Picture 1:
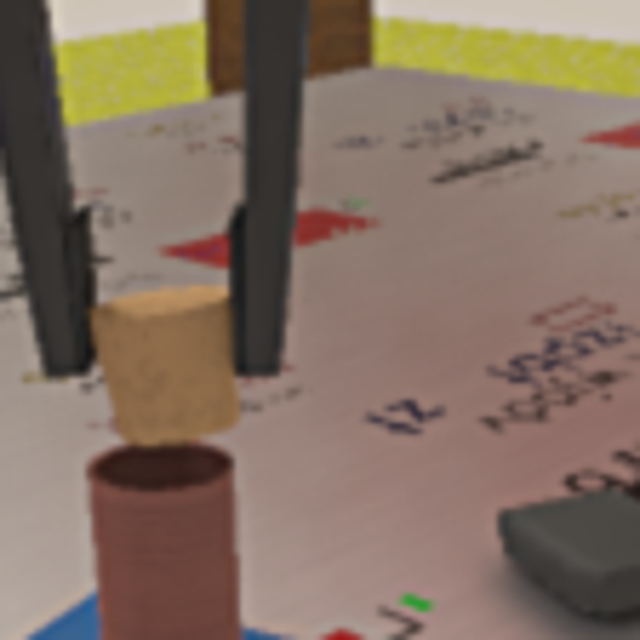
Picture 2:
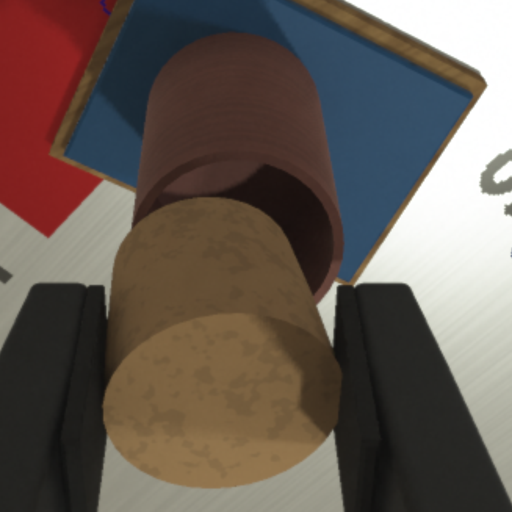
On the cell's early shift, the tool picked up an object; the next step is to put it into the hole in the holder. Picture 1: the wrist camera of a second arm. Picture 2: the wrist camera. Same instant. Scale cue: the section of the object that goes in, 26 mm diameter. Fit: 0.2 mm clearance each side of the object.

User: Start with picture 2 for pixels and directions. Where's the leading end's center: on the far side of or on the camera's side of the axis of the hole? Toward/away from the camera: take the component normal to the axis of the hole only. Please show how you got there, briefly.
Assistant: Picture 2: leading end at (203, 273), hole at (236, 248)
Picture 1: leading end at (180, 427), hole at (160, 464)
Let g be the gap along the axis, d the offset away from picture 2's camera, and s the offset to the right in picture 2
s ≈ -4.4 mm
In picture 2 it looks 3.0 mm out along the axis: 0.5 g + 0.86 d + 0.02 s = 3.0
In picture 1 it looks 7.0 mm out along the axis: 0.93 g + 0.37 d + 0.05 s = 7.0
Solving: g = 8.2 mm, d = -1.2 mm
Final answer: Camera's side

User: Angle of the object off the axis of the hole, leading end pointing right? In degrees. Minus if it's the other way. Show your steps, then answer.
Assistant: Leading end at (203, 273)
20 mm back along its center line: (220, 377)
If it were straight, that would be at (201, 363)
The difference has a component of 18.8 px right
At about 8.63 px/mm, that's 18.8 / 8.63 = 2.2 mm
Its rear end leans asin(2.2 / 20) = 6° that way, so its leading end points left
Final answer: -6

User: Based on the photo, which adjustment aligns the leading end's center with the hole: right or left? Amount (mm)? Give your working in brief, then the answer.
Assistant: Leading end at (203, 273), hole at (236, 248)
Gap along the axis ≈ 8.2 mm
Pushed straight in, it lands at (204, 241)
Its miss has a component of 32.6 px left
Scale that way ≈ 7.36 px/mm
Offset = 32.6 / 7.36 = 4.4 mm
Final answer: 4.4 mm right

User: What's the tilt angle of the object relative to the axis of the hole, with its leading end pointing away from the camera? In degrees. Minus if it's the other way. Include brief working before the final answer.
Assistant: If it were straight, the object would be seen about 31° from end-on
It's seen about 38° from end-on
Its rear end leans 38 - 31 = 7° away from the camera, so its leading end points towards the camera
Final answer: -7
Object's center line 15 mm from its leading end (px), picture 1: (168, 352)
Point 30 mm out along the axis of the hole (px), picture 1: (151, 318)
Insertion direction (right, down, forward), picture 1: [0.02, 0.91, 0.42]
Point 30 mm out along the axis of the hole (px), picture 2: (239, 381)
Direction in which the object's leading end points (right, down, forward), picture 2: [-0.11, -0.66, 0.74]
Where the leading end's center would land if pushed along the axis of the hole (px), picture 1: (182, 466)
